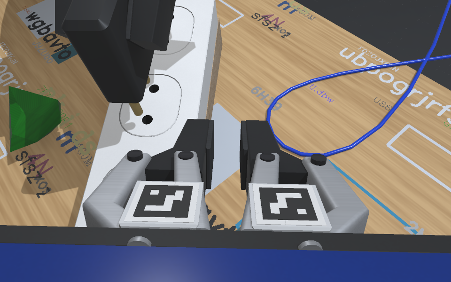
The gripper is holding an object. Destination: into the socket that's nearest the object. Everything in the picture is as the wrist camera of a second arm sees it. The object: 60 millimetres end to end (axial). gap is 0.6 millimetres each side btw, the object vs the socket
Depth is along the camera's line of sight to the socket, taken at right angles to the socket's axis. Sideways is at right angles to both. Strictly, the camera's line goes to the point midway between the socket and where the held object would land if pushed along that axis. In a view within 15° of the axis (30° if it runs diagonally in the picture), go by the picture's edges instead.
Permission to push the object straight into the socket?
No. Swing the object's back end 2.5° towards the camera, pivoting on its leading end. Move the object 2.0 mm right and 0.5 mm away from the camera. Then guide it straight in.

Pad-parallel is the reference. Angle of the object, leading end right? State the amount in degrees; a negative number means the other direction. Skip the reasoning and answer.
0.5

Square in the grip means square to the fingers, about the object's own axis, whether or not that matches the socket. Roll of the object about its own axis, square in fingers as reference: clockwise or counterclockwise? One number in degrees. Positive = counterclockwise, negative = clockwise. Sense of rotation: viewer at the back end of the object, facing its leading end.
5.9

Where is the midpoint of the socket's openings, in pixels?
(150, 103)

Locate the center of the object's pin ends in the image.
(142, 96)

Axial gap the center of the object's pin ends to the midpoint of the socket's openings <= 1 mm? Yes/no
No

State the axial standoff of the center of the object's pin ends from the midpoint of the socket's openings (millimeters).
8.6 mm

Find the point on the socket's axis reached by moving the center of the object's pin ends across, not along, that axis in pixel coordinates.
(146, 94)

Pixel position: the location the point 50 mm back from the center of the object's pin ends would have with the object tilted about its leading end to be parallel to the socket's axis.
(103, 19)

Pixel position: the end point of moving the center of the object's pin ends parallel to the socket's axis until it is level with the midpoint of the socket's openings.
(147, 106)
